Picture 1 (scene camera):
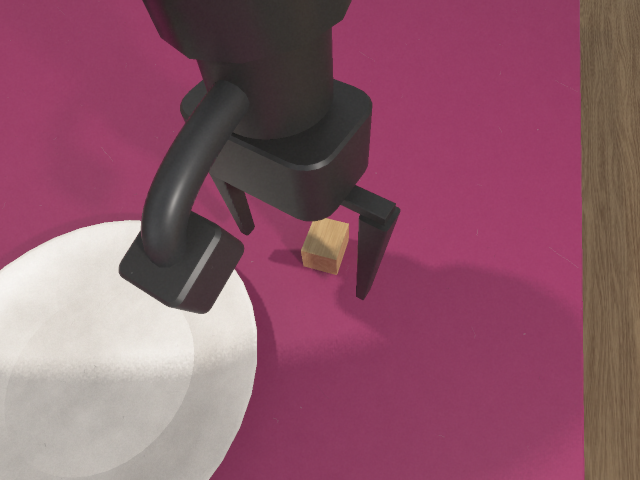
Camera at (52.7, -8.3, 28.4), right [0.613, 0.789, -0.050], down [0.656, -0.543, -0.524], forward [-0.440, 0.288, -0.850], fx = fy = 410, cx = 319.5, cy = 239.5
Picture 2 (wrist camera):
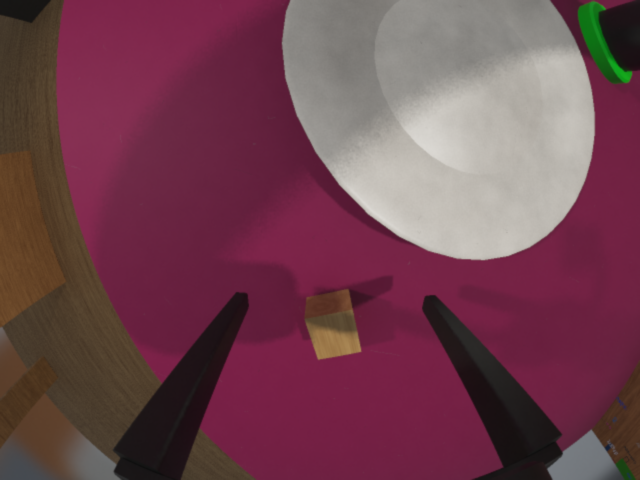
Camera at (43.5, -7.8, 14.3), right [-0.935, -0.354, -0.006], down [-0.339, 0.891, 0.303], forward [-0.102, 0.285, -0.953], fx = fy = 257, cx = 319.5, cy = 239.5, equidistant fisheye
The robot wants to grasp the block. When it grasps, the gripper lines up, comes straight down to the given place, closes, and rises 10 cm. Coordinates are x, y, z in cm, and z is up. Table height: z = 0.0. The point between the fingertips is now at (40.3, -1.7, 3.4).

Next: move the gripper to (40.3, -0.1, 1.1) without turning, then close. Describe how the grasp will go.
It's held firmly, and lifts cleanly.

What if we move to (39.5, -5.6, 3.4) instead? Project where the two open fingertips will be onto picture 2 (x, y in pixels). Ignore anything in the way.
(285, 236) and (469, 241)

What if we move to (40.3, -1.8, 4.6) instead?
(242, 312) and (431, 314)

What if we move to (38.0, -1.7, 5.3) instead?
(285, 338) and (469, 331)

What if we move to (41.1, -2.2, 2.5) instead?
(240, 278) and (410, 282)

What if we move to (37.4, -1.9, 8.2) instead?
(294, 388) and (507, 367)
